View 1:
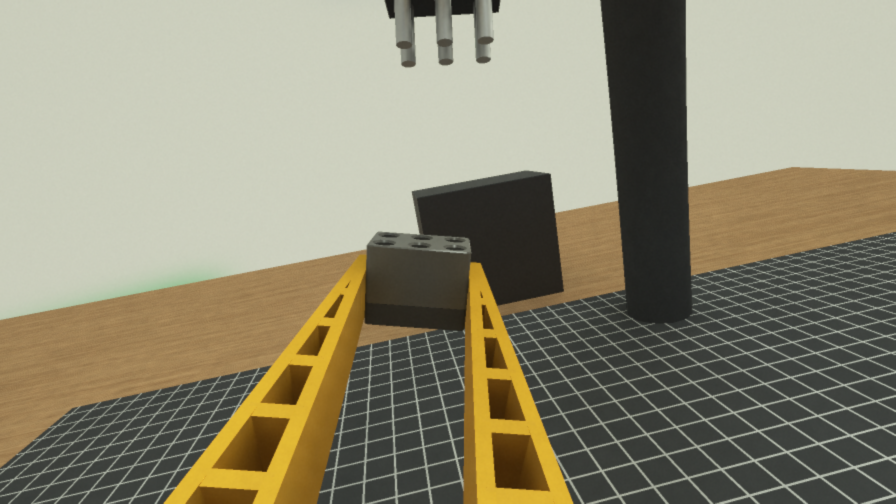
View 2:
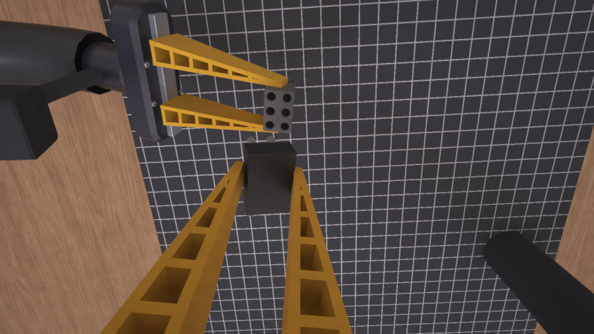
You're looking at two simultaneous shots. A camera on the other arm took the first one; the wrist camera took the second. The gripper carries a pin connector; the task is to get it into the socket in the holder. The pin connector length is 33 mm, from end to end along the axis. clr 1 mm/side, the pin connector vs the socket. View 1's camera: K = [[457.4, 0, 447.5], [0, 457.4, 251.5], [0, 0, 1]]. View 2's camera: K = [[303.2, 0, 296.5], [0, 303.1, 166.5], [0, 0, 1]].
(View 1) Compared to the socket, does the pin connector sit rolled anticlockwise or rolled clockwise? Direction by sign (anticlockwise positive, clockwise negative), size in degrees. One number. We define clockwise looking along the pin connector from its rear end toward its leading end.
-1
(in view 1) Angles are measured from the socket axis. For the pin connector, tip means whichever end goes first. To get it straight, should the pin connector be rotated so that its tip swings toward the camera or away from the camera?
Away from the camera
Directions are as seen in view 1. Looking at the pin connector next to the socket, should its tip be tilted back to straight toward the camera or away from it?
Its tip should be tilted back away from the camera.
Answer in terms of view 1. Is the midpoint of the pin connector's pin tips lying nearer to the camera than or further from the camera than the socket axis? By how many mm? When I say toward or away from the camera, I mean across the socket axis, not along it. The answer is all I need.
5.8 mm nearer
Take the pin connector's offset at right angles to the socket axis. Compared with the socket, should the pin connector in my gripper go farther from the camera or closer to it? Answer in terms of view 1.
It should go farther from the camera.
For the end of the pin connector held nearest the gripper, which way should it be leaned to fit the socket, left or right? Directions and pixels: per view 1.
right
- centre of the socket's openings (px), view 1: (421, 241)
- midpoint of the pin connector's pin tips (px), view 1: (445, 52)
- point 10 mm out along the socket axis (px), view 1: (422, 213)
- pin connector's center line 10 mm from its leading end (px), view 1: (443, 21)
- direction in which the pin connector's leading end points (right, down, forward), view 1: [0.05, 1.00, -0.06]
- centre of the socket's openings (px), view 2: (278, 112)
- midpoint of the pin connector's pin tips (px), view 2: (260, 157)
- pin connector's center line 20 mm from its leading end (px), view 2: (266, 173)
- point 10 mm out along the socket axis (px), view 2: (276, 117)
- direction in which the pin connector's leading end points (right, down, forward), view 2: [-0.28, -0.46, 0.84]
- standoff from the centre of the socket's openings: 61.1 mm
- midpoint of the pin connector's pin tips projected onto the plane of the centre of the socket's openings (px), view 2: (270, 116)
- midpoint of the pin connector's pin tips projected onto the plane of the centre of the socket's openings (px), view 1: (432, 245)
